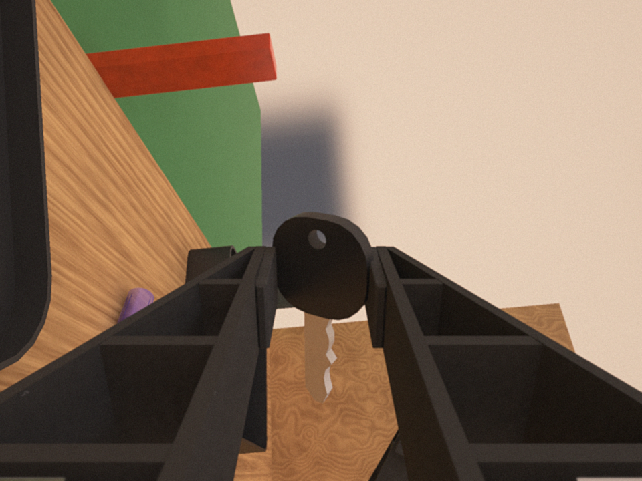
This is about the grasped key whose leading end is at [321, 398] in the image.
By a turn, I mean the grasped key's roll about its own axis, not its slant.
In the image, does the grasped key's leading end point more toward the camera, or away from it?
away

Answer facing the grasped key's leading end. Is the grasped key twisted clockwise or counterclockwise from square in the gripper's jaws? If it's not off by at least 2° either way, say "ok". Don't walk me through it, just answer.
counterclockwise

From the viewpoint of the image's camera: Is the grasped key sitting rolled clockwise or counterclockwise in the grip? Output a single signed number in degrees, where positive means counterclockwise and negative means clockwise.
-28

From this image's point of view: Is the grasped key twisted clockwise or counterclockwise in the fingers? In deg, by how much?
28° clockwise

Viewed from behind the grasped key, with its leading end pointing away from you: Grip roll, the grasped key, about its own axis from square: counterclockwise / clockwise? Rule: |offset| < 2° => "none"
clockwise
